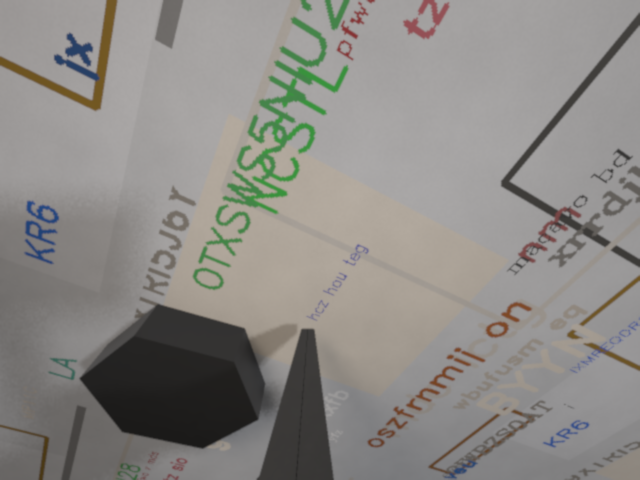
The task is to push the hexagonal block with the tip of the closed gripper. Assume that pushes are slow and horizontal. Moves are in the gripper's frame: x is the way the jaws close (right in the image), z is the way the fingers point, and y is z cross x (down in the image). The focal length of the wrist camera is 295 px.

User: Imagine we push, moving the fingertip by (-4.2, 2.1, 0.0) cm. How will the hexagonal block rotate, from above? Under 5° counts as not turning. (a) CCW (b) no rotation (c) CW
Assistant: b

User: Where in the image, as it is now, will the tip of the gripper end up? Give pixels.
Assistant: (221, 364)

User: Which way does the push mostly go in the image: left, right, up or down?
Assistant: left

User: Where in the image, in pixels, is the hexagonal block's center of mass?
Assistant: (182, 381)

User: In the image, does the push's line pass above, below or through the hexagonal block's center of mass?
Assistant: Through it

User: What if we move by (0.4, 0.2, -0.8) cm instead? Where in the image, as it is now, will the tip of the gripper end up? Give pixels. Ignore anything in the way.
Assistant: (317, 349)

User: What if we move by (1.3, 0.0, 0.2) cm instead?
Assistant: (335, 329)

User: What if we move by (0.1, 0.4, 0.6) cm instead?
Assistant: (311, 329)

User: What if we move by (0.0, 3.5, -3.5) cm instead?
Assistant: (306, 460)
